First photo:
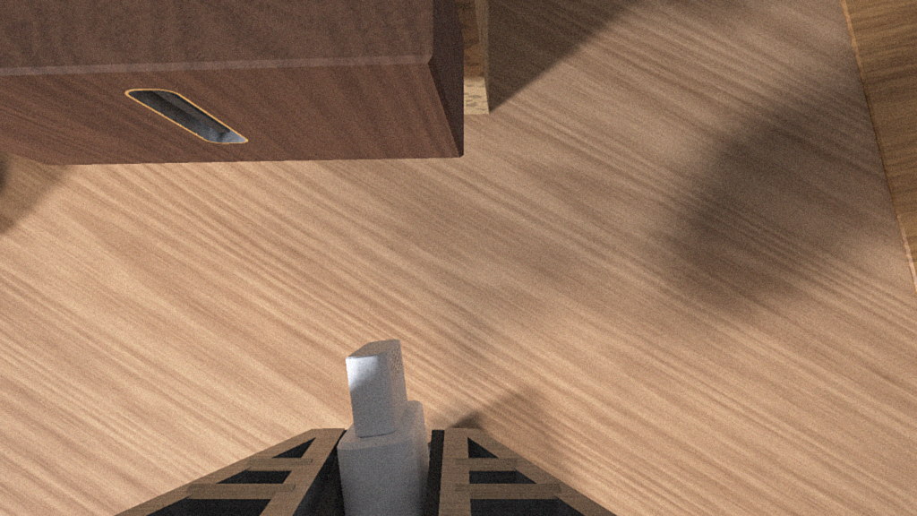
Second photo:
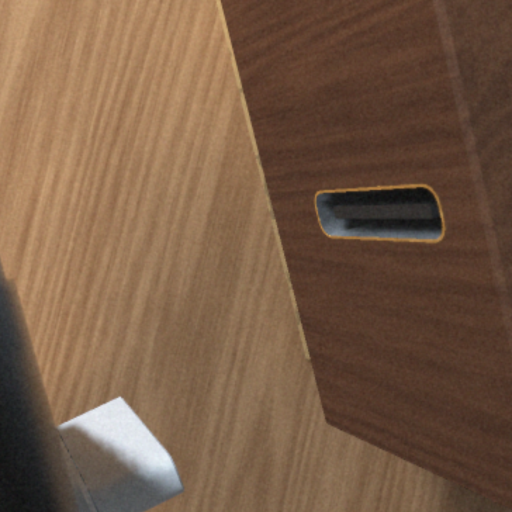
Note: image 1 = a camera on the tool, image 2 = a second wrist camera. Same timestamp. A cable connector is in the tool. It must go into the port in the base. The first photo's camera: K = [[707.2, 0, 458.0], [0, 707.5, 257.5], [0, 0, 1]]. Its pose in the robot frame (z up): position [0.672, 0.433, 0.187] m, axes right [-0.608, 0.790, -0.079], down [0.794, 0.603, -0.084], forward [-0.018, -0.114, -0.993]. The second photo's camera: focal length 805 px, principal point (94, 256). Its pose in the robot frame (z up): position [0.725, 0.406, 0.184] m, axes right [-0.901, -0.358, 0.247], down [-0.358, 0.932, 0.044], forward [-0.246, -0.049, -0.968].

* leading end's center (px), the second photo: (150, 439)
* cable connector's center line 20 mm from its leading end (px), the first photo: (393, 492)
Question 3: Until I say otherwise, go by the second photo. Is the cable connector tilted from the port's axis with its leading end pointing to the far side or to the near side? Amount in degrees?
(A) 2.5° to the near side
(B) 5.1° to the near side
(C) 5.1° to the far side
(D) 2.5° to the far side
B
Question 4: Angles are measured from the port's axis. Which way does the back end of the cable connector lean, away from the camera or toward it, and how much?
Away from the camera, 5.1 degrees.
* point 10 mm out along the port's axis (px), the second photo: (294, 238)
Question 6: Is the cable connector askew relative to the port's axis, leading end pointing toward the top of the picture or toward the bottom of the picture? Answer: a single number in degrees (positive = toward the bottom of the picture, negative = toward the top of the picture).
-5.9
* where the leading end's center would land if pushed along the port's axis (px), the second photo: (349, 365)
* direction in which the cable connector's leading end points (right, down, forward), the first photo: [-0.13, -0.99, 0.04]
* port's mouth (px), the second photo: (371, 213)
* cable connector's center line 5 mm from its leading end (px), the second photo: (113, 456)
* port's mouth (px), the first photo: (193, 119)
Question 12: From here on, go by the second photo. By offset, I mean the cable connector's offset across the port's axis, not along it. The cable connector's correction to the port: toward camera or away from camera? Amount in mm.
Toward camera, 18.2 mm.
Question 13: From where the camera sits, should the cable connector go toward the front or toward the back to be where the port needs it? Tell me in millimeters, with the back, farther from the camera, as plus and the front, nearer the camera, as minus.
-18.2 mm
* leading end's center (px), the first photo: (375, 346)
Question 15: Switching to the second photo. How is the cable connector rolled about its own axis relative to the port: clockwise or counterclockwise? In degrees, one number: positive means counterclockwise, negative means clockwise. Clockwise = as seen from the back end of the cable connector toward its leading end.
-4.5
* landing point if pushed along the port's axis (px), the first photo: (377, 142)
